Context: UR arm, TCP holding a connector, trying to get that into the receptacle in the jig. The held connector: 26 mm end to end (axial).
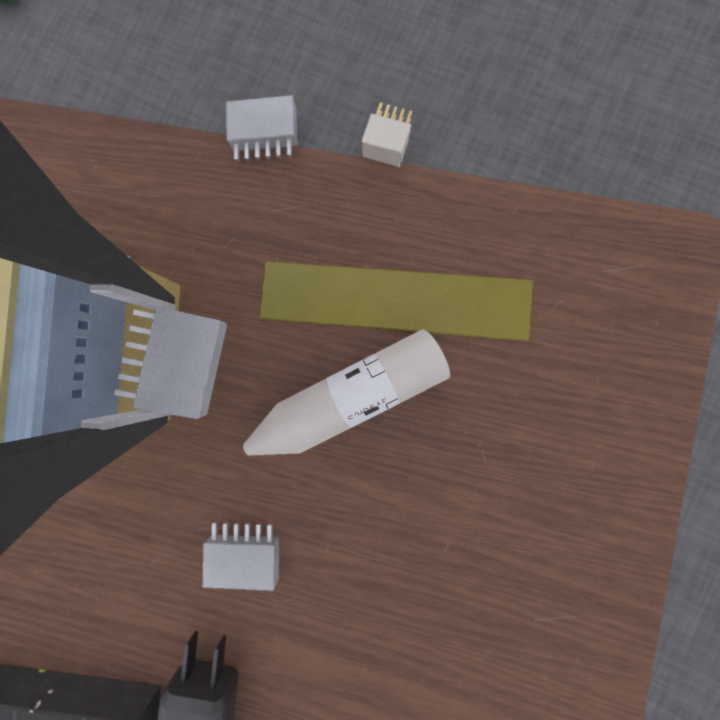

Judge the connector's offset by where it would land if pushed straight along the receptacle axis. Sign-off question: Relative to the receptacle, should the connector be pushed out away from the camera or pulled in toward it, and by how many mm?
In toward the camera, 4.7 mm
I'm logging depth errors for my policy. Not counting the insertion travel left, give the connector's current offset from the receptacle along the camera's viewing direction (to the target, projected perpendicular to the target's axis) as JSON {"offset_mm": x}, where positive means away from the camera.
{"offset_mm": 4.7}
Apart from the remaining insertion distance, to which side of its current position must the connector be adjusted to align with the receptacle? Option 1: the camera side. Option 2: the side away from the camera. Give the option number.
1
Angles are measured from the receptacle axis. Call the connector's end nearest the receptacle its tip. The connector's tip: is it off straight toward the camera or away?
Toward, by 11°.
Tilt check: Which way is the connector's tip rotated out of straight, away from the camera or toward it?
The tip is rotated 11° toward the camera.
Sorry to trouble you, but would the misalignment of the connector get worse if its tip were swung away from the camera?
No
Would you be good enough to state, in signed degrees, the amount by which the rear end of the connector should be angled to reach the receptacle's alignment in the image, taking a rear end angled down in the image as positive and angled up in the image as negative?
-9°
